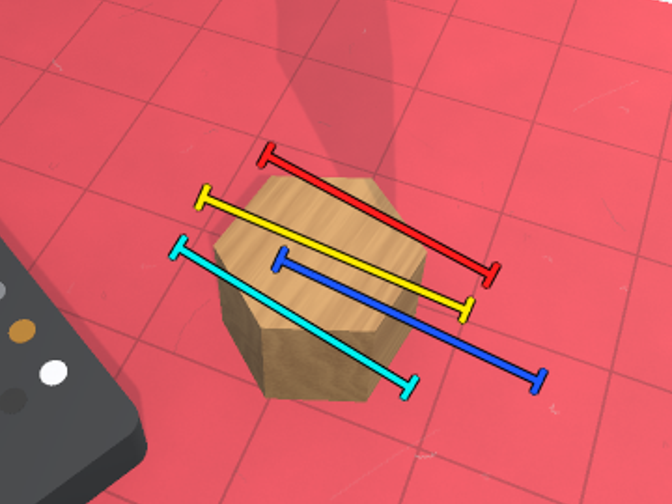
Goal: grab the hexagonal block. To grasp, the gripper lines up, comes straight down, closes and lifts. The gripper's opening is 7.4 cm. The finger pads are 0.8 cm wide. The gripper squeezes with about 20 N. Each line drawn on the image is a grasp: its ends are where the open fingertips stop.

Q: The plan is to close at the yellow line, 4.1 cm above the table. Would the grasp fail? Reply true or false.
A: true
